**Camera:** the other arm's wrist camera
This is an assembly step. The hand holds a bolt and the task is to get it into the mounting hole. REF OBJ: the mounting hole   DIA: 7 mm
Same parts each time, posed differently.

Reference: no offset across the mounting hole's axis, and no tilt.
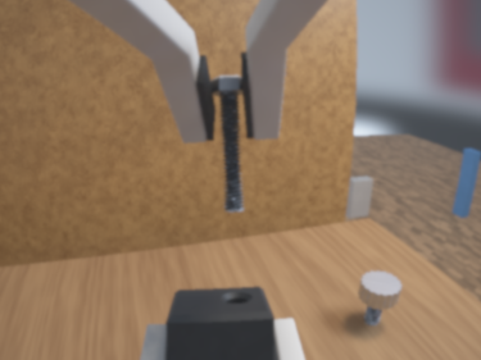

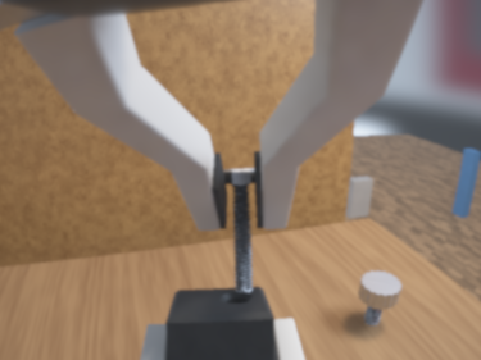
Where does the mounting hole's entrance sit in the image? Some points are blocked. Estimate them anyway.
(236,297)

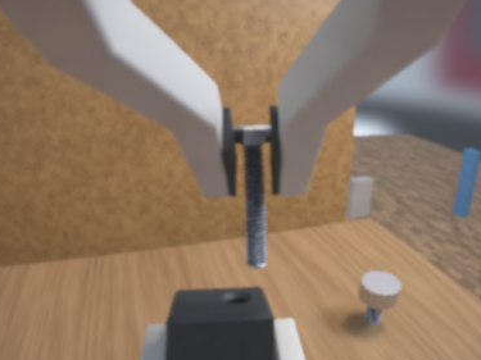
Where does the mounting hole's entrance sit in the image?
(236,297)

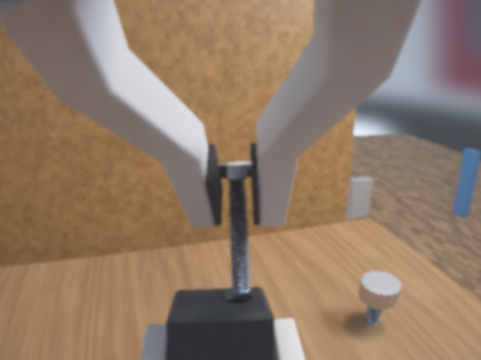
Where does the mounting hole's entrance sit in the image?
(236,297)

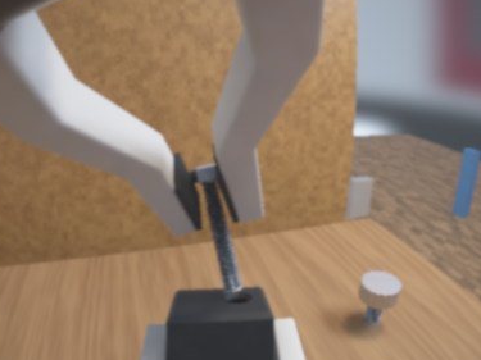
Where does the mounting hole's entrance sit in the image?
(236,297)

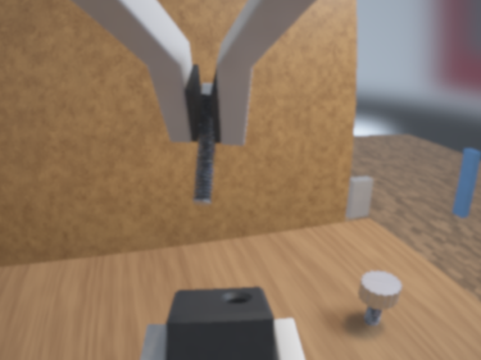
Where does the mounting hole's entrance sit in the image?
(236,297)

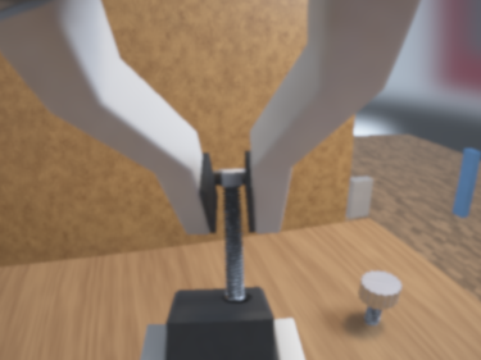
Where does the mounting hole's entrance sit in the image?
(236,297)

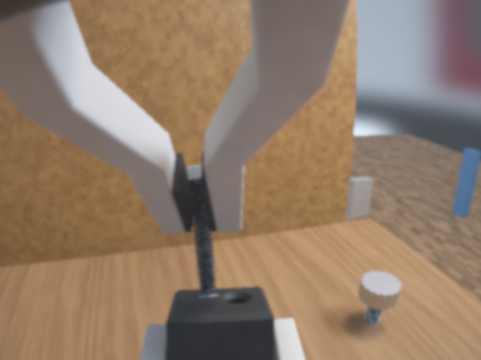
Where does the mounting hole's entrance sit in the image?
(236,297)
